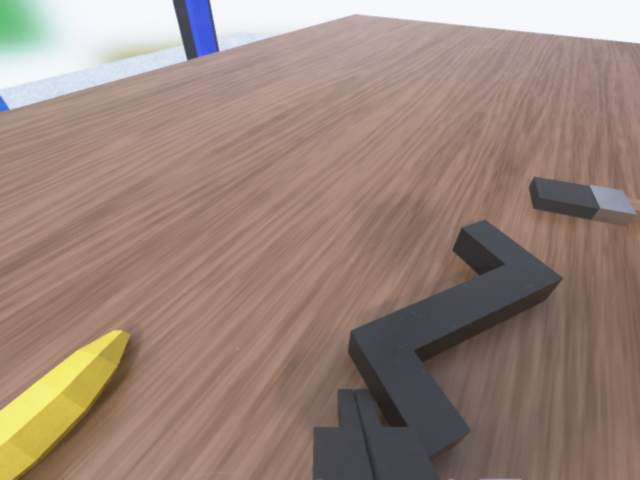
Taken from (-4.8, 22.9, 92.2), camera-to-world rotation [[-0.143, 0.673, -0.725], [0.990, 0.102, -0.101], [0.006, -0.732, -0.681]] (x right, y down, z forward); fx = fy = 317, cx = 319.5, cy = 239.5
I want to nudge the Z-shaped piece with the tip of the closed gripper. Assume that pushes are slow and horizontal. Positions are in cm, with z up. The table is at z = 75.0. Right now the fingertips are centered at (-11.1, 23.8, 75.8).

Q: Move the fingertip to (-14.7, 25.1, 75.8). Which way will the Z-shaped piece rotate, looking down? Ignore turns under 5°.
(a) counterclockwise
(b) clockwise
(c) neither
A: b

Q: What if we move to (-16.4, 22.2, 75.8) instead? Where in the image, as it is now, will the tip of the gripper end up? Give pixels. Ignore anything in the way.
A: (333, 306)

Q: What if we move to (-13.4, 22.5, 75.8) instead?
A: (333, 352)

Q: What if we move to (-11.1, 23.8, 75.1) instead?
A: (352, 405)

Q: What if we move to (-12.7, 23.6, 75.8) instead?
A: (352, 367)

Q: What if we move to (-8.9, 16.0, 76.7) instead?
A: (176, 416)
